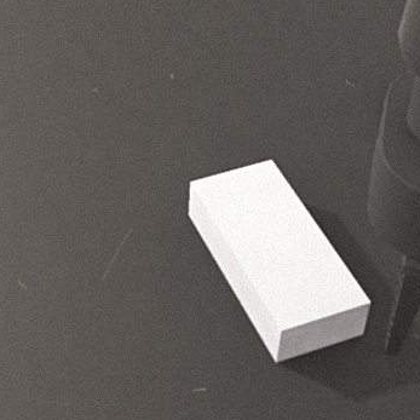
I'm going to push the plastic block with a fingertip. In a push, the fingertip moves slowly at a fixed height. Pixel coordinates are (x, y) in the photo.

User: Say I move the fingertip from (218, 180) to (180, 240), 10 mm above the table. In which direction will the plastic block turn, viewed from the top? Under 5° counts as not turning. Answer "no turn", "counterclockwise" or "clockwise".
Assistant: counterclockwise
